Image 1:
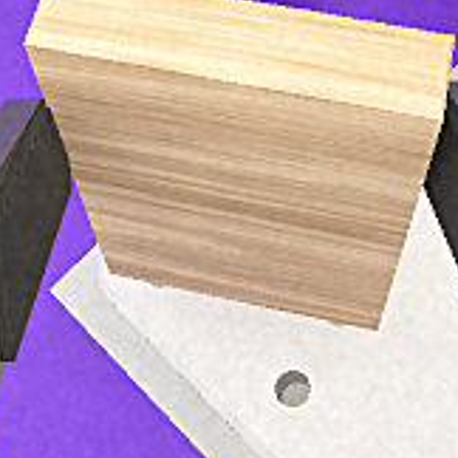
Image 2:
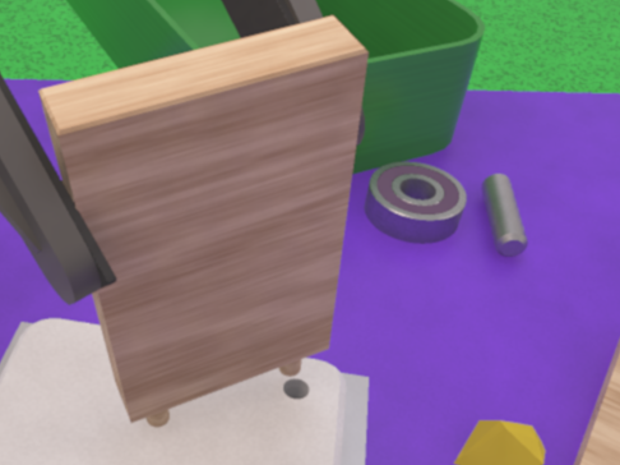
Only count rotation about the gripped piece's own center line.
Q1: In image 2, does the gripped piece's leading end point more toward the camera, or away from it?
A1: away
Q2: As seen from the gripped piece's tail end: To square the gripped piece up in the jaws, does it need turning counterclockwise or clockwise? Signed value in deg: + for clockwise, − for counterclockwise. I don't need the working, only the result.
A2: -15
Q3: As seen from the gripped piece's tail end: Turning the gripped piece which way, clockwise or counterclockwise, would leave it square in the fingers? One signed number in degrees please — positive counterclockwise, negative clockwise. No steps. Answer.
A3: 15
